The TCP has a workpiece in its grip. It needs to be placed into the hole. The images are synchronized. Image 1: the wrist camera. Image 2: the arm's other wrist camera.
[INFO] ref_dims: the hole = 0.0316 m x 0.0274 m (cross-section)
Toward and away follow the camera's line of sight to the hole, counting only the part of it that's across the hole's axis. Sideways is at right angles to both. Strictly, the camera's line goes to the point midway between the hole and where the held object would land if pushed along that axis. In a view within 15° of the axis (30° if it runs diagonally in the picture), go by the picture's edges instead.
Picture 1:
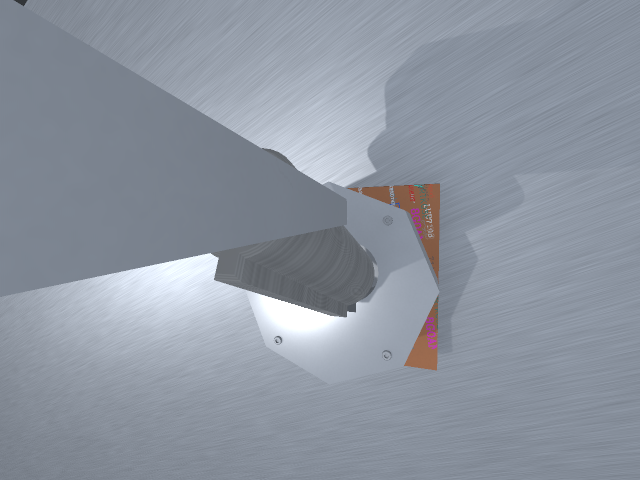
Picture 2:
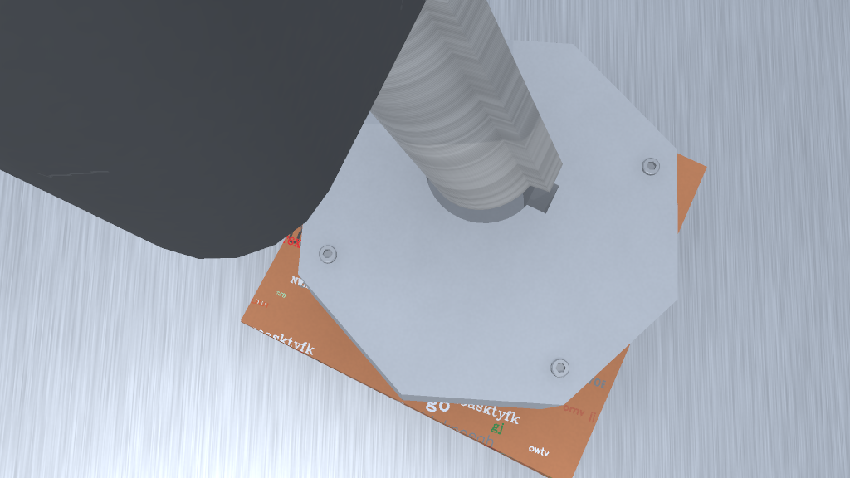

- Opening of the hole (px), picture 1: (347, 272)
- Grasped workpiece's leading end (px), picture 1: (343, 274)
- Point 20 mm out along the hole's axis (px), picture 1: (334, 279)
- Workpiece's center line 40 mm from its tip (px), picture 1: (305, 246)
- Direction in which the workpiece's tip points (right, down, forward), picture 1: [0.38, 0.31, 0.87]
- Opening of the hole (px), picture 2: (483, 166)
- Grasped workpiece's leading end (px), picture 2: (486, 156)
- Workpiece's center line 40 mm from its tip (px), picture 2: (429, 69)
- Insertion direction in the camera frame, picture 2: [-0.02, 0.23, 0.97]
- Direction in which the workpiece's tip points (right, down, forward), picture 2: [0.33, 0.31, 0.89]
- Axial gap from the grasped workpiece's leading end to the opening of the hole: 7.2 mm
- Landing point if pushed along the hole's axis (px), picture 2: (484, 166)
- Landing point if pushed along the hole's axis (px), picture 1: (347, 272)
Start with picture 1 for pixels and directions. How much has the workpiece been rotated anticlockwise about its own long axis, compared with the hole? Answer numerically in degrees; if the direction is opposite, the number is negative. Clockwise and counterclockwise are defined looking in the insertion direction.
0
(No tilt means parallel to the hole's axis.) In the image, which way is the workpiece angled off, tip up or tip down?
Tip down
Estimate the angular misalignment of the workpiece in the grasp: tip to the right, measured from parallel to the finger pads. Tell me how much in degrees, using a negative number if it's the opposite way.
0
